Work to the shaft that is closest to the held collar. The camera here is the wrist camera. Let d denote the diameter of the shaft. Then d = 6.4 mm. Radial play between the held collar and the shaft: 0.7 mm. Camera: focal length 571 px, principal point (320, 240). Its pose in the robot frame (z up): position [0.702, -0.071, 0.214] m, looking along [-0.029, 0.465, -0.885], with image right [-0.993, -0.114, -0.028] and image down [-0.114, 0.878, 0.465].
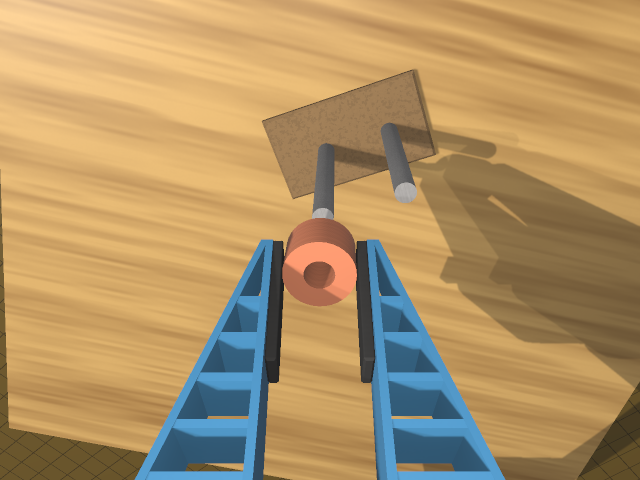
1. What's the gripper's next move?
It's lined up and straight, so slide it straight on.
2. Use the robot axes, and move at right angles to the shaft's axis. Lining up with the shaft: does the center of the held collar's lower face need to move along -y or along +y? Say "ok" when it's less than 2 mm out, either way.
ok
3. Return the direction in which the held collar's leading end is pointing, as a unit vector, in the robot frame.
[0.00, 0.00, -1.00]
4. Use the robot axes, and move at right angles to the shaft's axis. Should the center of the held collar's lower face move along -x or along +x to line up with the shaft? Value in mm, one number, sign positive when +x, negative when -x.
-0.1
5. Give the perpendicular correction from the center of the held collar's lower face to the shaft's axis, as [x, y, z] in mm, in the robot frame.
[-0.1, 0.3, 0.0]
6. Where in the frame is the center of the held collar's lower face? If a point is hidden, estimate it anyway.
(321, 248)
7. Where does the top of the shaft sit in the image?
(322, 217)
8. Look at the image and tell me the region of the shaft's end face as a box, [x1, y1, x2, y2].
[312, 208, 333, 227]
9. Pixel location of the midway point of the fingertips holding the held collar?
(320, 253)
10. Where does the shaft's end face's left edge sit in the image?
(312, 217)
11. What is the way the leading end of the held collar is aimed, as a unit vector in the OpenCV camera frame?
[0.03, -0.46, 0.89]
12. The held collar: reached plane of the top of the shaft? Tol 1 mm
no
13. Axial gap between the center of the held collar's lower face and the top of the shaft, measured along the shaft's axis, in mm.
19.4 mm
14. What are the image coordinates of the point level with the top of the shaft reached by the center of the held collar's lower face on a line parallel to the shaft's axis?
(322, 216)
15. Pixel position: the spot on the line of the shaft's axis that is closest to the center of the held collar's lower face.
(321, 249)
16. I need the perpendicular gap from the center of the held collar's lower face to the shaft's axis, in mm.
0.3
